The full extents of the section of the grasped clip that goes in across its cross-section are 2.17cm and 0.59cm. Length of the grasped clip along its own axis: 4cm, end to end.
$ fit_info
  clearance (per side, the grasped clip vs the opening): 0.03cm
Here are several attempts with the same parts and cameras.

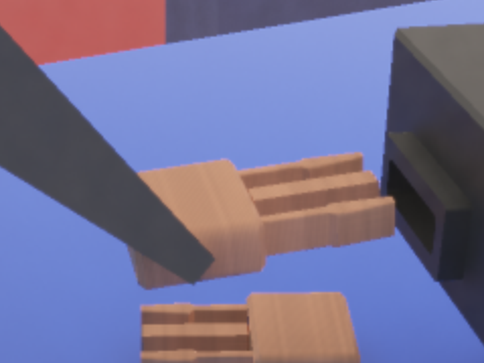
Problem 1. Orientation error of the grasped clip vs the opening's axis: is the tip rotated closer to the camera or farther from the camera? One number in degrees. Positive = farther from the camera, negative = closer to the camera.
-4

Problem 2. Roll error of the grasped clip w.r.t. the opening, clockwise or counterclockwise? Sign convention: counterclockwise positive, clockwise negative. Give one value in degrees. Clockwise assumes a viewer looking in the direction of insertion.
1

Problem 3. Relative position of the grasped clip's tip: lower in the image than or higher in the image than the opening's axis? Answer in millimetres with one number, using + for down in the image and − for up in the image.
-2.3

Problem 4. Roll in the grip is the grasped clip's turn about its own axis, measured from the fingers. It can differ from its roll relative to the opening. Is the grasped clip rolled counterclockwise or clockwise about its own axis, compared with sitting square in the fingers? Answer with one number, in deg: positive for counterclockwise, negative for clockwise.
-15

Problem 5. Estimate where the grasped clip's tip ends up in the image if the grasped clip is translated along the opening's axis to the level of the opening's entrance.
(400, 190)

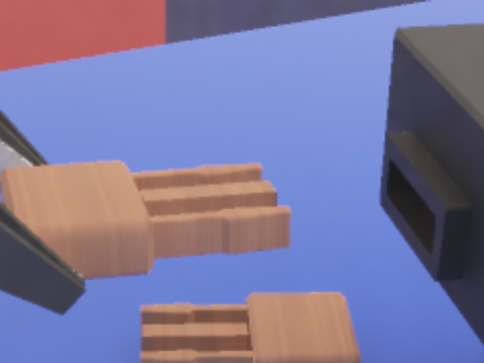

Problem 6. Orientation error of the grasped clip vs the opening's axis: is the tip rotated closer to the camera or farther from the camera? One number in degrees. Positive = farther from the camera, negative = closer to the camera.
0

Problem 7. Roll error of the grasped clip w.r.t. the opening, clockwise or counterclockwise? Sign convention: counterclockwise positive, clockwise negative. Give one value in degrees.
3

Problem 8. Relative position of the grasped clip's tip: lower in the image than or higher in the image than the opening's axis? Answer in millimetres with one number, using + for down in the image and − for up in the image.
-1.8

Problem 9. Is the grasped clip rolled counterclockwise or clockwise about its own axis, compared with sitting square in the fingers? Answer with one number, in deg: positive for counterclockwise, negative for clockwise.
3

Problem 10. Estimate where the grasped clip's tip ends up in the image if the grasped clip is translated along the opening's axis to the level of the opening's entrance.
(411, 193)

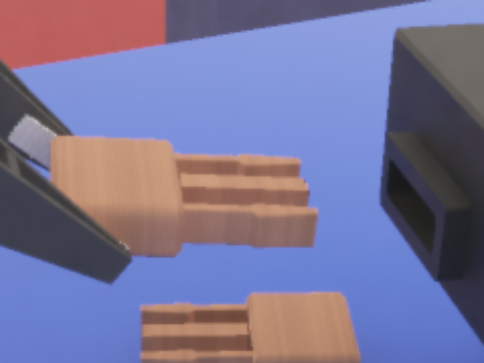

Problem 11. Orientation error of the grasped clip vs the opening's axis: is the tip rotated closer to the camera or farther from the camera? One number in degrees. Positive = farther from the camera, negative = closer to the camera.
-4

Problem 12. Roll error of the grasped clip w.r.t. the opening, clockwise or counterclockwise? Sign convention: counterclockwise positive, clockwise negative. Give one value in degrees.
-2

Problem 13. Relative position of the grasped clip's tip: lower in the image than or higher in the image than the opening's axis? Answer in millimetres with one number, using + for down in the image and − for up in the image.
-1.9

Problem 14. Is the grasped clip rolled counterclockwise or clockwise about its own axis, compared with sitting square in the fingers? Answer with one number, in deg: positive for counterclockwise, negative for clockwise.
0

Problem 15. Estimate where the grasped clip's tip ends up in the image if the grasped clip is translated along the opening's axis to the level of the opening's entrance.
(393, 194)
